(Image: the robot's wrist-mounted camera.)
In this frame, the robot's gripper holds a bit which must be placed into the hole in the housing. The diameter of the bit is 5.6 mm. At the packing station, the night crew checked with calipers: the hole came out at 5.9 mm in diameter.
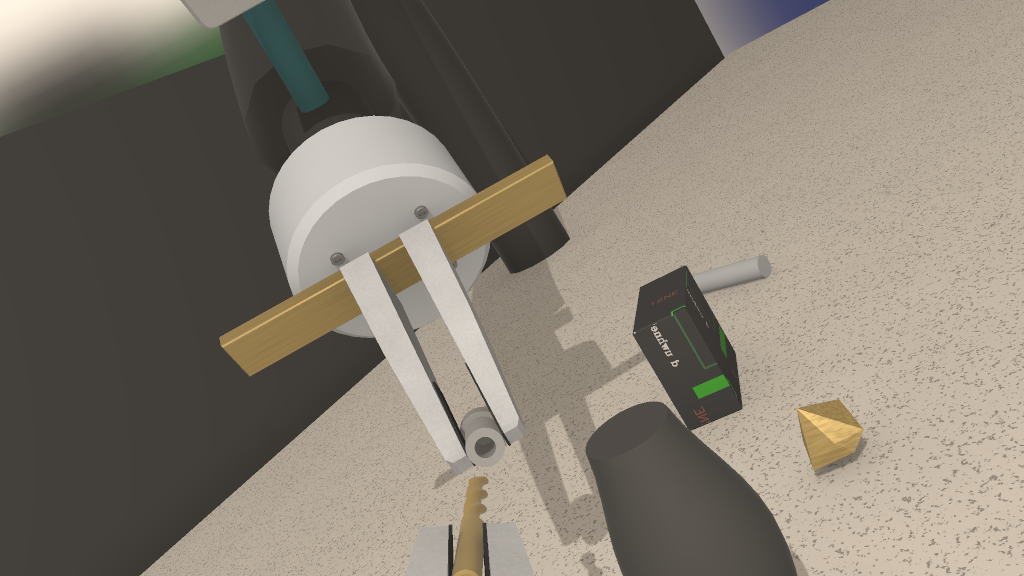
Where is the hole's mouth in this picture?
(485, 447)

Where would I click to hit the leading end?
(478, 481)

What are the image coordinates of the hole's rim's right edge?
(495, 447)

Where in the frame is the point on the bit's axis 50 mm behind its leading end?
(471, 536)

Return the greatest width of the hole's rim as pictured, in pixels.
21 px

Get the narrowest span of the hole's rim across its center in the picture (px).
21 px

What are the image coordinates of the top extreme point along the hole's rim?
(485, 436)

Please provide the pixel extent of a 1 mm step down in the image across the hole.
3.6

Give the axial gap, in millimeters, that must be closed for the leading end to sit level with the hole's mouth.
Unclear from nearly end-on: about 0 to 19 mm. A side view would help.

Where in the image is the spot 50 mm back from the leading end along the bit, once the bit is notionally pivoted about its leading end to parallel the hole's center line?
(483, 535)

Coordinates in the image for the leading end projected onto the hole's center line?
(485, 449)

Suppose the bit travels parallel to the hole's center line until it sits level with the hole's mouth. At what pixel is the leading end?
(478, 478)

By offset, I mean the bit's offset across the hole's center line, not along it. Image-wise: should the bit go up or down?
Up

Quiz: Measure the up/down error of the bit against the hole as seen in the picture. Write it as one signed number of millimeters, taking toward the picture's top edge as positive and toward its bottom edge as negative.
-8.6 mm

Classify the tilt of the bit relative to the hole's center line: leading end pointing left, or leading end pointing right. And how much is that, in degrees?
right, 3°

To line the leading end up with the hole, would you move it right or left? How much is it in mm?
right, 1.9 mm

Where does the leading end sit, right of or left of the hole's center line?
left
